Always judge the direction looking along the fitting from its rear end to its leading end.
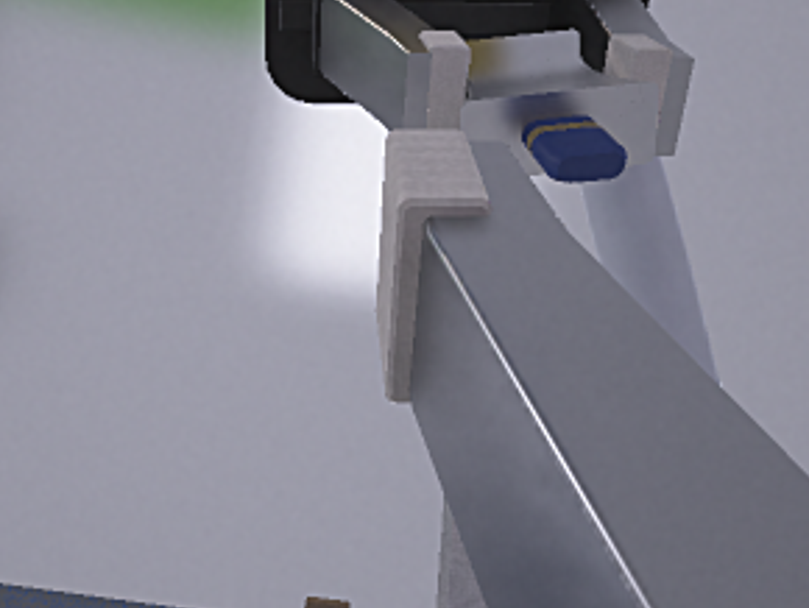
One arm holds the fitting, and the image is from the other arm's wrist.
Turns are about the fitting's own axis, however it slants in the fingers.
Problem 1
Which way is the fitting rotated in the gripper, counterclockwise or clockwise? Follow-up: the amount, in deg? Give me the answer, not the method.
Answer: clockwise, 7 deg

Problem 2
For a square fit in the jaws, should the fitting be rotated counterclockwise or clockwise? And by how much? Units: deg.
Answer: counterclockwise, 7 deg

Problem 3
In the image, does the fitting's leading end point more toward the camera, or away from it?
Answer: toward
